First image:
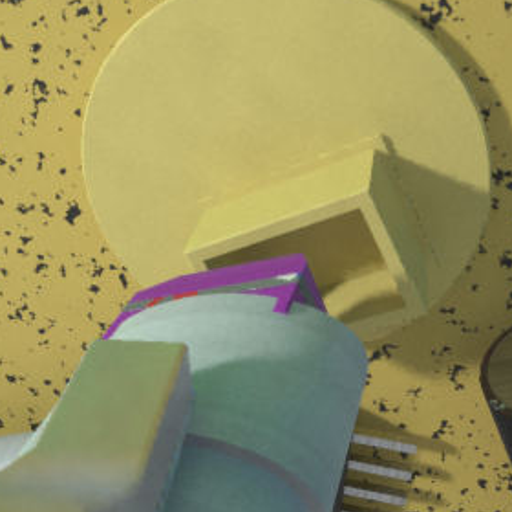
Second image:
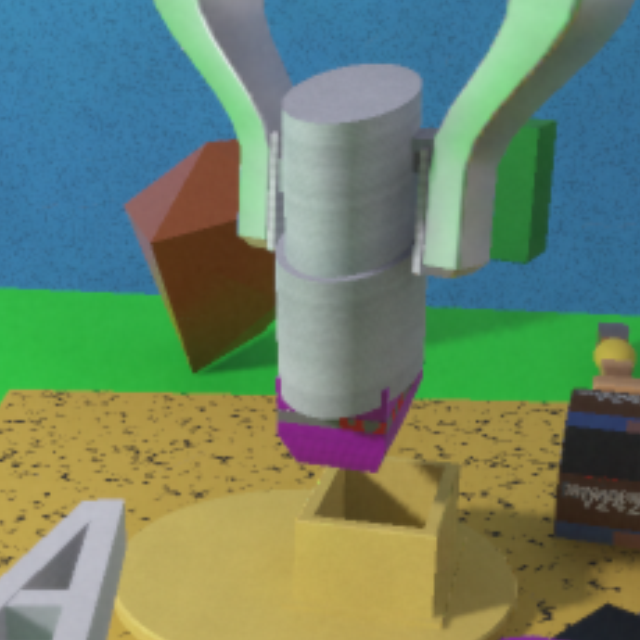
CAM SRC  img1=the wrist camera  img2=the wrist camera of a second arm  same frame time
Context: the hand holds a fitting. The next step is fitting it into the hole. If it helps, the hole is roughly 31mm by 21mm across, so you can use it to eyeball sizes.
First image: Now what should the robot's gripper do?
Tilt the fitting's tail end 6° right and 4° closer to the camera, pivoting on its tip. Twist it 4° counterclockwise, as seen from its tail end. Move the fitting 0.68 cm right and 0.15 cm farther from the camera. Then push it straight in.
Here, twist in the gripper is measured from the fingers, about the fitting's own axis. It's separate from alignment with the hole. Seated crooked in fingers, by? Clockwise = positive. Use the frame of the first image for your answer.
-19°
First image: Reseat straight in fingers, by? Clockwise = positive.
+19°
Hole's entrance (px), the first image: [303, 283]
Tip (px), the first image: [256, 303]
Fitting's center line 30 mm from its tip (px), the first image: [185, 440]
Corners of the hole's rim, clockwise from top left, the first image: [202, 260], [359, 207], [406, 307], [253, 351]
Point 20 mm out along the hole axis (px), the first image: [285, 354]
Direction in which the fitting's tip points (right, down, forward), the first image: [0.29, -0.42, 0.86]
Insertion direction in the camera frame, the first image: [0.18, -0.39, 0.90]
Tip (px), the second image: [352, 439]
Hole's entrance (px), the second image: [382, 490]
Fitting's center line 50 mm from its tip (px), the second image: [353, 187]
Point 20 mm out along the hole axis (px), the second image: [386, 394]
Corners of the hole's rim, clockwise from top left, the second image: [345, 456], [445, 466], [423, 528], [313, 515]
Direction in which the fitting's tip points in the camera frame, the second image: [0.03, 0.88, 0.48]
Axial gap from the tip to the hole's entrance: 1.18 cm
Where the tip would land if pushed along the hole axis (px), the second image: [350, 495]
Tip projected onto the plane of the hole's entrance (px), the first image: [269, 265]
